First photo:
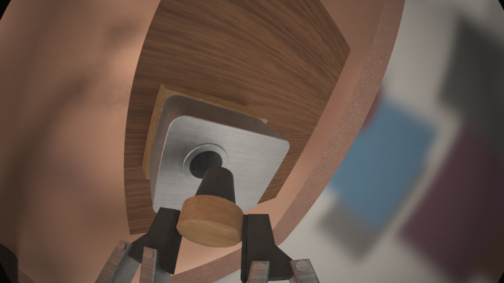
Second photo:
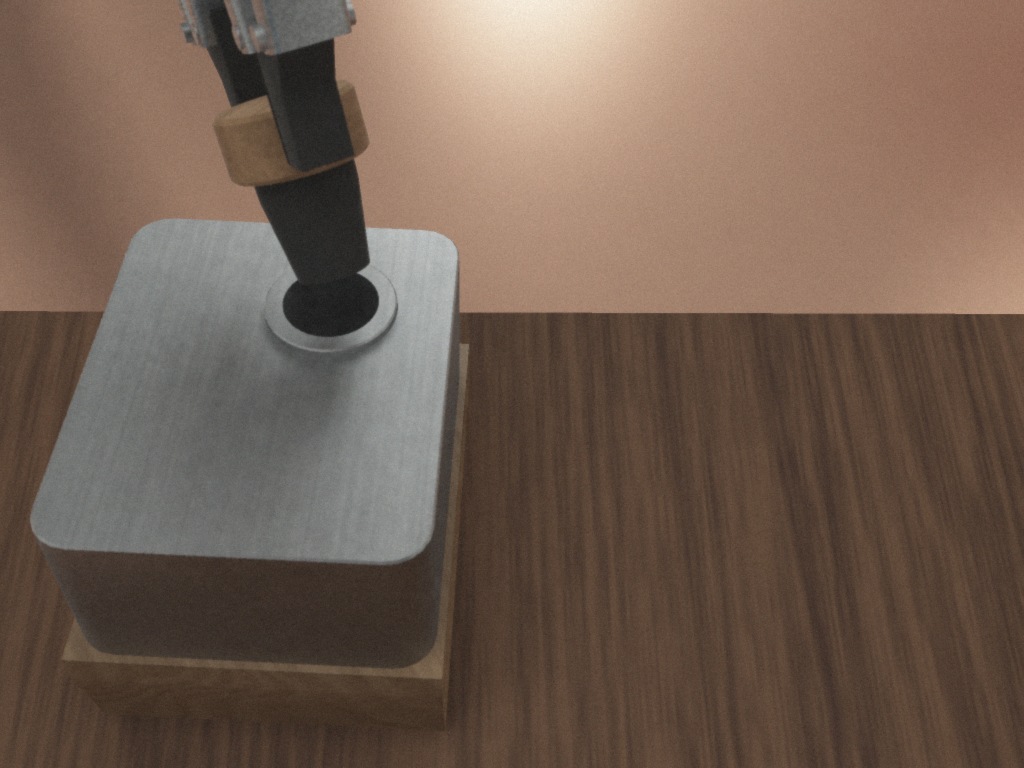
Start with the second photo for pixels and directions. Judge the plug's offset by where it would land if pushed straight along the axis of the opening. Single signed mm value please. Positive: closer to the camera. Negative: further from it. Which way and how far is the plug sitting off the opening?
3.8
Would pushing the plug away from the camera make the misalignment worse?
No
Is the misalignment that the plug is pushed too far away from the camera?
No
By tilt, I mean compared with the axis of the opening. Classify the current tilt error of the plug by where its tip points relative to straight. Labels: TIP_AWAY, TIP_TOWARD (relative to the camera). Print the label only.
TIP_TOWARD
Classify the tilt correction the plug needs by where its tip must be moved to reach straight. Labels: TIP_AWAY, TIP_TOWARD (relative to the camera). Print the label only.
TIP_AWAY
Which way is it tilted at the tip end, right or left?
right
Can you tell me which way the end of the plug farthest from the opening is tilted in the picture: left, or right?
Left
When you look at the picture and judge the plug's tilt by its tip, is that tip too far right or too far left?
The tip is too far right.
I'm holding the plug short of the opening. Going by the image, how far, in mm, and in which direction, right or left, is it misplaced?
1.5 mm, right
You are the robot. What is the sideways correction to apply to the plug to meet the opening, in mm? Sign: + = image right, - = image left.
-1.5 mm
